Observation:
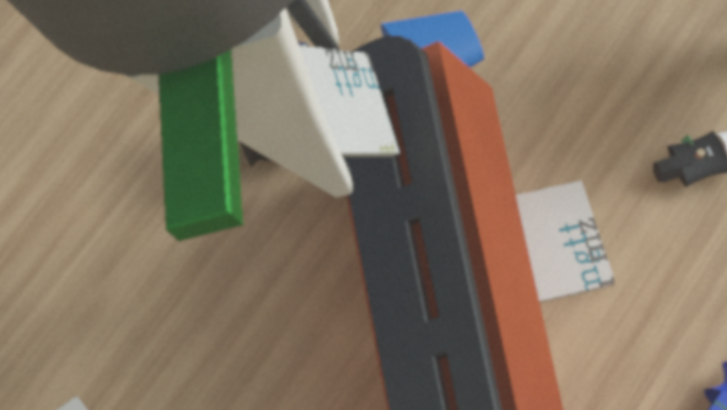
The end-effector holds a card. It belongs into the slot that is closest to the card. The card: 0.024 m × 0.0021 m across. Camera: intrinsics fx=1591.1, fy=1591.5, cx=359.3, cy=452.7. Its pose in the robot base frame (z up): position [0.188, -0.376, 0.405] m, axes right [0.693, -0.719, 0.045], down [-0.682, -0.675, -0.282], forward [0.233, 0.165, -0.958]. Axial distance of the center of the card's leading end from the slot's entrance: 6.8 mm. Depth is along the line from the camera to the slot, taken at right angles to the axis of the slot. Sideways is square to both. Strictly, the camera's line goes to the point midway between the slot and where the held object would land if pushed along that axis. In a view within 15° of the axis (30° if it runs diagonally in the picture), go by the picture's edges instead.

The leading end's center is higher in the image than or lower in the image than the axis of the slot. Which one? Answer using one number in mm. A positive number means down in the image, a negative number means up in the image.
-3.8

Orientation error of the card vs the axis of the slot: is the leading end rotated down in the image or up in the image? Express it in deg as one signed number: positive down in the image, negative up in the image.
-15

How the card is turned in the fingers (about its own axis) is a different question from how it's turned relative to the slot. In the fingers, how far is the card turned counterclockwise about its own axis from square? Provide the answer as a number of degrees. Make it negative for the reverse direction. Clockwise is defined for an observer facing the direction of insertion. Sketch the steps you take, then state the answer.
Across its leading end, its midline runs from (364, 55) to (395, 154)
Square in the fingers, that would run from (364, 55) to (395, 154)
So it's rolled about 0°
Answer: 0

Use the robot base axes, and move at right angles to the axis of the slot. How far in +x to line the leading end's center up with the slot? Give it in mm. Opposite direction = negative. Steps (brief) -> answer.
Move down in the image ≈ 3.8 mm, along [-0.90, -0.10, -0.42]
Move away from the camera ≈ -4.0 mm, along [0.05, 0.95, -0.32]
x: 3.8 × -0.9 + -4.0 × 0.05 = -3.6 mm
Answer: -3.6

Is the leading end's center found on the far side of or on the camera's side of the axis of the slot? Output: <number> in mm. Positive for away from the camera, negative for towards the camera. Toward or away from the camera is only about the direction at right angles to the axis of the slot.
4.0

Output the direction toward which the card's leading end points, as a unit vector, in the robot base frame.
[0.64, -0.09, -0.76]

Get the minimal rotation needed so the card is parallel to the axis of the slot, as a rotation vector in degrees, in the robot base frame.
[-9, 13, -9]

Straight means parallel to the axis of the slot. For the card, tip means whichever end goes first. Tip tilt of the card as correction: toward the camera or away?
As correction, the tip should be tilted 11° toward the camera.

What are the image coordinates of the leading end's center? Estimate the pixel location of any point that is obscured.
(380, 104)

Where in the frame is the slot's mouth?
(395, 136)

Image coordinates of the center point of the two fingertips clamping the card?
(337, 113)

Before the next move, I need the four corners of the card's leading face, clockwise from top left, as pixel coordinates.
(360, 57), (368, 53), (399, 152), (391, 156)

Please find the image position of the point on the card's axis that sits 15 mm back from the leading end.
(348, 103)

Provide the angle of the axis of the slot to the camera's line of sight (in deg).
34

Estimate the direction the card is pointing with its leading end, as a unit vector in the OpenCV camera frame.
[0.48, -0.16, 0.86]

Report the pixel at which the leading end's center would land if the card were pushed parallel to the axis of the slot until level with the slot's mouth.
(393, 115)
